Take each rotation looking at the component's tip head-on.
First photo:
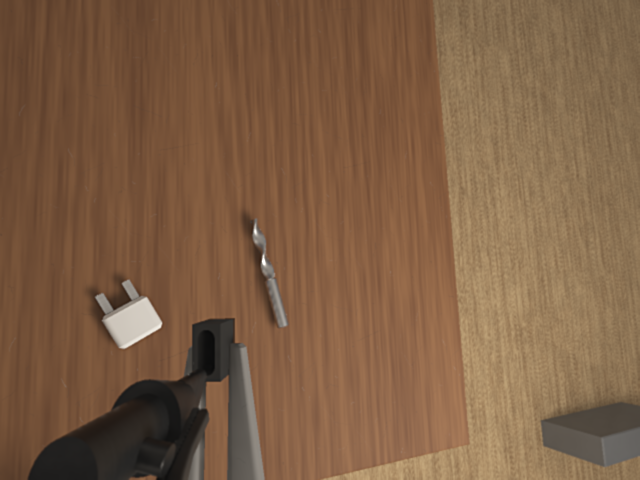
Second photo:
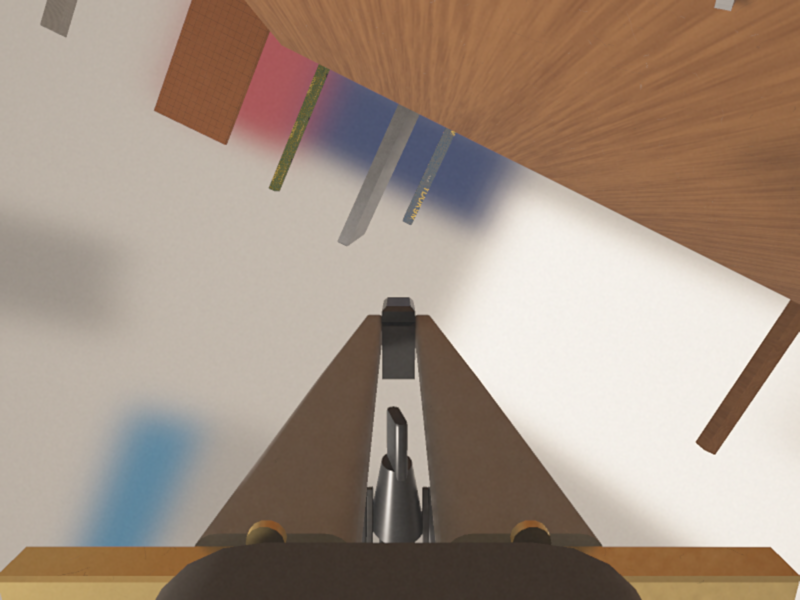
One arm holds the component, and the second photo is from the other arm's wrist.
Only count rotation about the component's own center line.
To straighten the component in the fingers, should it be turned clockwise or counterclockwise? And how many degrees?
14.3 degrees clockwise

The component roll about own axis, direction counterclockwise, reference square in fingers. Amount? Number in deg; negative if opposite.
14.3
